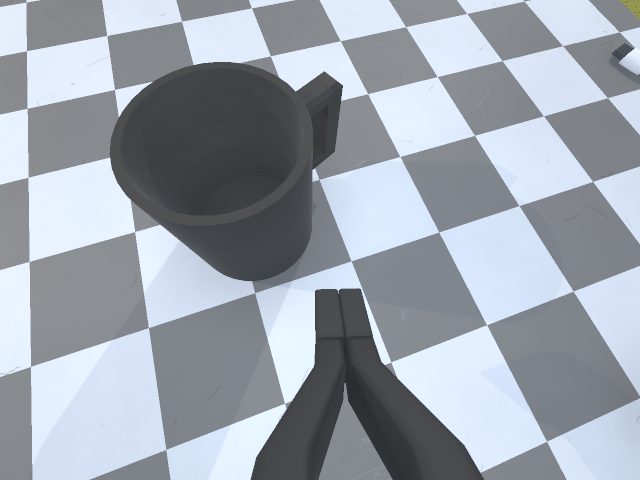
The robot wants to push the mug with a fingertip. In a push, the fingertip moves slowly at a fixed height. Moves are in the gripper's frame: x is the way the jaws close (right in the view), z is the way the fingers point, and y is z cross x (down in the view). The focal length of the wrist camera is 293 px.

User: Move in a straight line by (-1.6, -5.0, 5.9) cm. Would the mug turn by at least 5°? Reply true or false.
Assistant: true

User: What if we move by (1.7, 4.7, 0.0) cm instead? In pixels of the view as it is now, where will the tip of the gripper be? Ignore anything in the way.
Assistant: (371, 389)

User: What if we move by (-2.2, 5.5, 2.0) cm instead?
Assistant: (288, 365)
